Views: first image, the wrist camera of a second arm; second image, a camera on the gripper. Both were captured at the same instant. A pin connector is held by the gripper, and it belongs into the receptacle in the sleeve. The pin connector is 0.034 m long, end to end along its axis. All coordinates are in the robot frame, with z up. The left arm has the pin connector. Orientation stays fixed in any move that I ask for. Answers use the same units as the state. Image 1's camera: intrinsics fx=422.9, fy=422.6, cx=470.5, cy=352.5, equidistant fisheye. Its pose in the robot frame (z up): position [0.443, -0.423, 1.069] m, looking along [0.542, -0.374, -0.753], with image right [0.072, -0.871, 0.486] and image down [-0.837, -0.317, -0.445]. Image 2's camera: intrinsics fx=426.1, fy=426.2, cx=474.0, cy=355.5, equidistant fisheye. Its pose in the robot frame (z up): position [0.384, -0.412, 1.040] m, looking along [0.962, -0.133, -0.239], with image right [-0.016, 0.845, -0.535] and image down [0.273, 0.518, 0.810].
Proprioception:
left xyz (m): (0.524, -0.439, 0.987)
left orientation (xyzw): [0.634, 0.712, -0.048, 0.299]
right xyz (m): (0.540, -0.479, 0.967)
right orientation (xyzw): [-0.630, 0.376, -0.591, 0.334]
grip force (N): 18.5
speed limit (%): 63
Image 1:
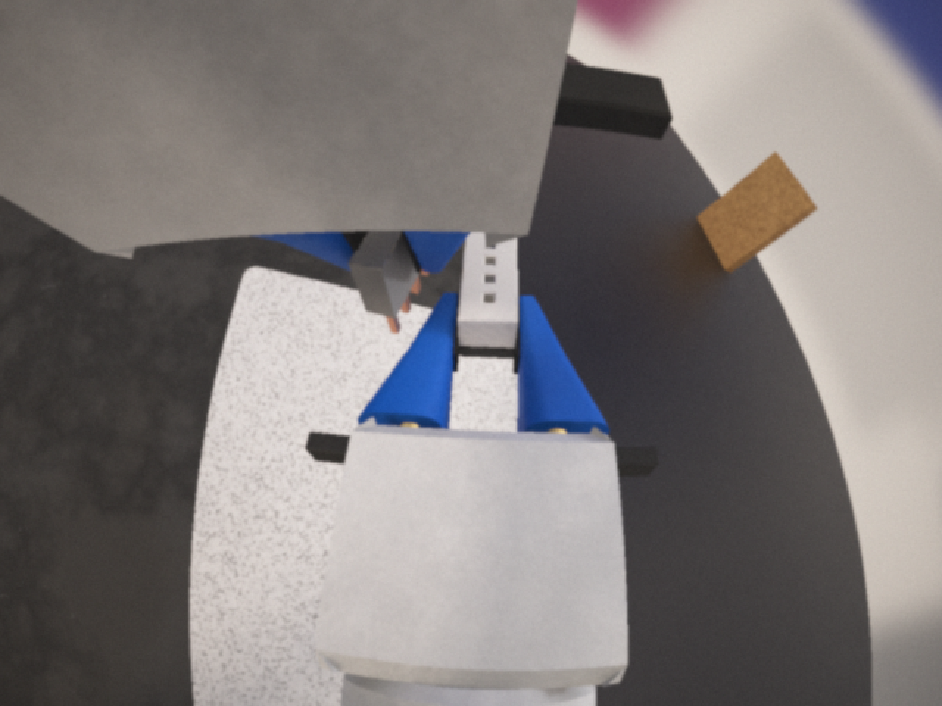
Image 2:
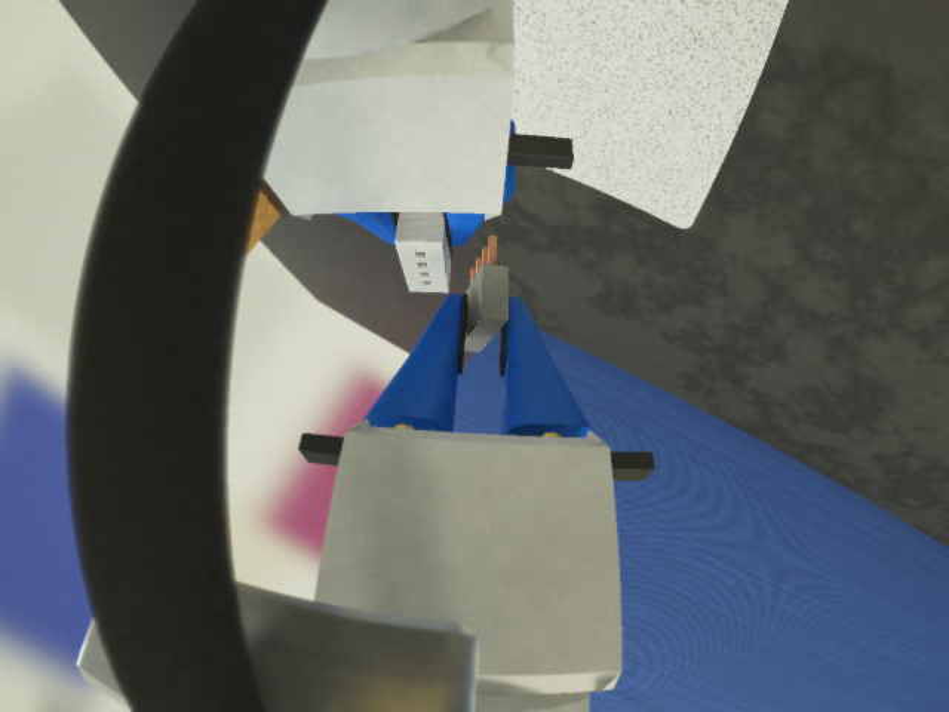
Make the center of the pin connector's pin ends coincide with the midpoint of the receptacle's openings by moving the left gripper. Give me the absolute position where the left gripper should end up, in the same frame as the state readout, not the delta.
(0.539, -0.460, 0.999)

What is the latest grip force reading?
18.5 N

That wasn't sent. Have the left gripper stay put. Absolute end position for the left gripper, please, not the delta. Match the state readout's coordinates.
(0.524, -0.439, 0.987)
